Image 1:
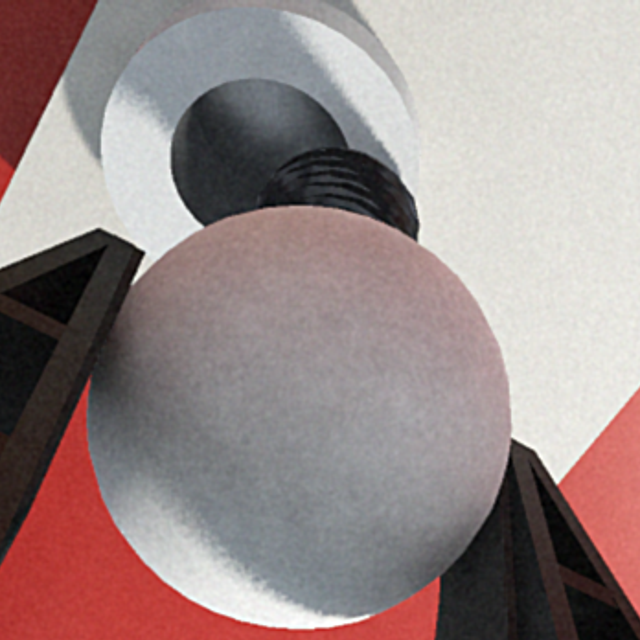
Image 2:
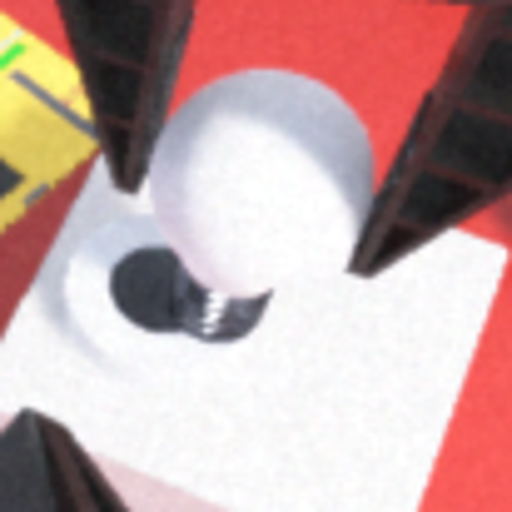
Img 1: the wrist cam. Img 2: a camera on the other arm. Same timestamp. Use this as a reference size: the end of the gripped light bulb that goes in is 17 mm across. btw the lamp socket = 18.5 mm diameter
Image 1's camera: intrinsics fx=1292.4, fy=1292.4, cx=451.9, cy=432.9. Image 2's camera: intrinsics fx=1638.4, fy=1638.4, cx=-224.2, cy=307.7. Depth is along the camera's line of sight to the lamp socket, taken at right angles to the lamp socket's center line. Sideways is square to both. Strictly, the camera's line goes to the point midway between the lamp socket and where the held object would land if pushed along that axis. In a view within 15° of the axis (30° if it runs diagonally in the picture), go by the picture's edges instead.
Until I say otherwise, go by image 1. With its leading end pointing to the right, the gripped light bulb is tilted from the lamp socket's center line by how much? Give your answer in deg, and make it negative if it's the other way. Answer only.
0
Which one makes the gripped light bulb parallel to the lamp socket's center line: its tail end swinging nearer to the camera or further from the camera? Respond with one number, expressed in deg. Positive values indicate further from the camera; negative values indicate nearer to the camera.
-1
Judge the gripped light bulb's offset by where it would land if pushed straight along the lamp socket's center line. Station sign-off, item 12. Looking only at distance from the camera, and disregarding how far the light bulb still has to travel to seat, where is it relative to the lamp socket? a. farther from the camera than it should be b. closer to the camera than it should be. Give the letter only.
a
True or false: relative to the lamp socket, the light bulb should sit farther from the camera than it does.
False
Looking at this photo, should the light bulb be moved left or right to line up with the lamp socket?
It should be moved left.
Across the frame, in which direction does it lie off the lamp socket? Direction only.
right
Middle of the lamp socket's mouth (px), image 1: [261, 167]
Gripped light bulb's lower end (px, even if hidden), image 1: [337, 221]
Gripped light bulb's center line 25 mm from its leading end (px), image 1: [316, 341]
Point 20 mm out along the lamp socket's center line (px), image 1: [234, 252]
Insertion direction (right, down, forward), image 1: [0.00, -0.55, 0.84]
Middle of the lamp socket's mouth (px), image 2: [161, 289]
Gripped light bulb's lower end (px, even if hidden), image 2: [213, 305]
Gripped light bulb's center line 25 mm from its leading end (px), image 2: [244, 223]
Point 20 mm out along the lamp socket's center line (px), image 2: [181, 224]
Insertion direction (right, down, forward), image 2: [0.04, 0.52, 0.85]
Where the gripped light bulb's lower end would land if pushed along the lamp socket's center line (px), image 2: [211, 310]
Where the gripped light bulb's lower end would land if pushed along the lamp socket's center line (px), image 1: [338, 214]
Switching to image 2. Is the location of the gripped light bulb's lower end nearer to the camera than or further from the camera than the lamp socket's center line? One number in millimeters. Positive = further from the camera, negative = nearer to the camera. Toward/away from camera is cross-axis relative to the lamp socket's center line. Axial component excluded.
-1.0
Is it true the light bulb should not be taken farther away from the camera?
No
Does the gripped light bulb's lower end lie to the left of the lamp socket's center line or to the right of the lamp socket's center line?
Right
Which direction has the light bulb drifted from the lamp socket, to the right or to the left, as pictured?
It has drifted to the right.
